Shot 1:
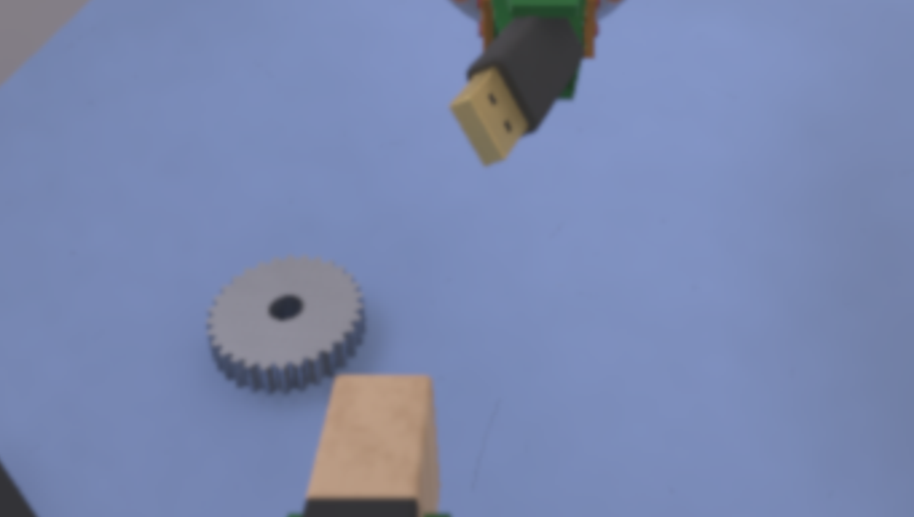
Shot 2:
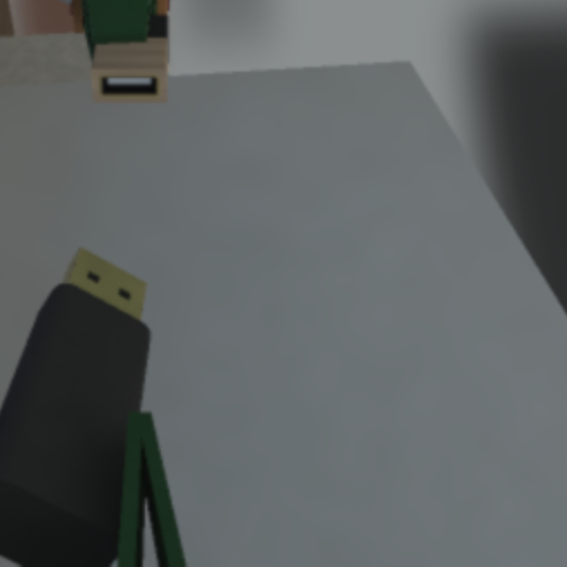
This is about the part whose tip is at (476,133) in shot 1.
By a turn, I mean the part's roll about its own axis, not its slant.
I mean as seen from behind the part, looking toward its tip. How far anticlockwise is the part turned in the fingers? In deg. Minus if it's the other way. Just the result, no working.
-31
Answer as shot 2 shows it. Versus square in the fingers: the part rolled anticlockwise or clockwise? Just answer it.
clockwise
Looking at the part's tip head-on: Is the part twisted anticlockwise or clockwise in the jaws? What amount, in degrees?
anticlockwise, 31 deg
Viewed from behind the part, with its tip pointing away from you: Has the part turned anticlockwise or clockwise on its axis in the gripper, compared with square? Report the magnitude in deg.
clockwise, 31 deg
